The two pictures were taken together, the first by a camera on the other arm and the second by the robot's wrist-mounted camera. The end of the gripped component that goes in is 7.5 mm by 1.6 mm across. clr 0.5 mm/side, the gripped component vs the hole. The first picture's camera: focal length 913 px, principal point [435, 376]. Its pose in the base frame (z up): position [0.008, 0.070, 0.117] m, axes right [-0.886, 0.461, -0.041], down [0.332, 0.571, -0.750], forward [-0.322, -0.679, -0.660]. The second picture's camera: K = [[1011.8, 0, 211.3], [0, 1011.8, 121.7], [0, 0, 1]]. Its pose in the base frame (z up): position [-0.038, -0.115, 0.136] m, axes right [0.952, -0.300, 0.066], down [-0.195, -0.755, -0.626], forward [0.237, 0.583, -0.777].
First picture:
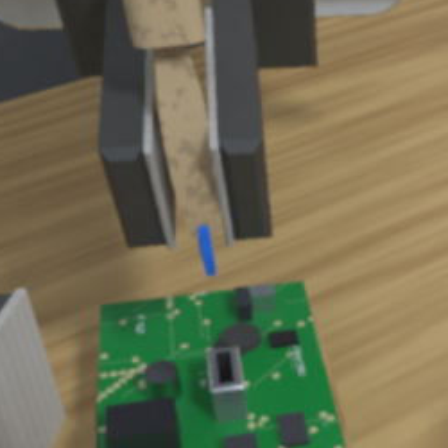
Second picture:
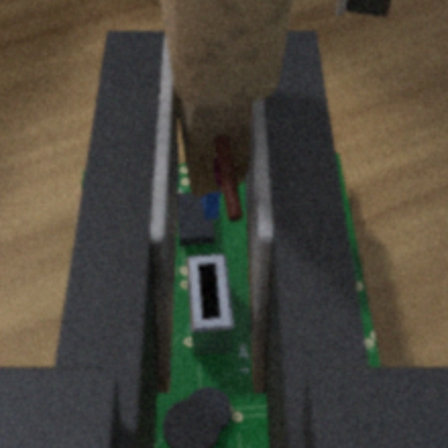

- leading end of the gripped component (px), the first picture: [209, 268]
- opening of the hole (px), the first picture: [224, 367]
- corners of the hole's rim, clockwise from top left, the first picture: [215, 352], [230, 350], [234, 381], [218, 383]
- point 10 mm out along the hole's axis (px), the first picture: [217, 320]
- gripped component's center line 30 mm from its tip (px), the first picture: [172, 68]
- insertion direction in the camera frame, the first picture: [-0.03, 0.76, 0.65]
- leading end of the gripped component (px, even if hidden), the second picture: [206, 193]
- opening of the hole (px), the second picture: [209, 290]
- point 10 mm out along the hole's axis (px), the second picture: [208, 251]
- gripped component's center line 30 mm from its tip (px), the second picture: [215, 56]
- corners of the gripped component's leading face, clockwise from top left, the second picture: [197, 170], [208, 169], [216, 217], [205, 219]
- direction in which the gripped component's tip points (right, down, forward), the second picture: [-0.03, 0.48, 0.87]
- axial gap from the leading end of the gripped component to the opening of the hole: 21 mm
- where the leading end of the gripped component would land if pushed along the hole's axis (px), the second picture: [208, 282]
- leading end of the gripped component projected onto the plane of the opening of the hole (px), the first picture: [225, 371]
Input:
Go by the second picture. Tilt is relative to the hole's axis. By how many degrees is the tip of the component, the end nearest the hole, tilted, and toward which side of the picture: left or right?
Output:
2° to the left
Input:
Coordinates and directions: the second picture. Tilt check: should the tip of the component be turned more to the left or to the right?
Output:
right
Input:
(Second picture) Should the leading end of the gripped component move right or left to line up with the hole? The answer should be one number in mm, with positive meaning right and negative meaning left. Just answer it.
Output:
0
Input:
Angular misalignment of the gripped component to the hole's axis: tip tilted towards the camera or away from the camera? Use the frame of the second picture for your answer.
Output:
away
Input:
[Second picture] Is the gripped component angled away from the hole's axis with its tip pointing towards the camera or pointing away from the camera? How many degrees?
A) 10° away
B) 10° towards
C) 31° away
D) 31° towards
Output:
A
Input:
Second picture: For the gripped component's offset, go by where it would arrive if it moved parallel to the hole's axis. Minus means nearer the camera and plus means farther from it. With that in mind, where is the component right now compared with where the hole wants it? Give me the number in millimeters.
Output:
+1 mm
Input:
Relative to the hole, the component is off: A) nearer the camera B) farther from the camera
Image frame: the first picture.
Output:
A
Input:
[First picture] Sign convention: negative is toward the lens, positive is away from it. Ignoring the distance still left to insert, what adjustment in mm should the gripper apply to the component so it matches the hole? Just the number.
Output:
1
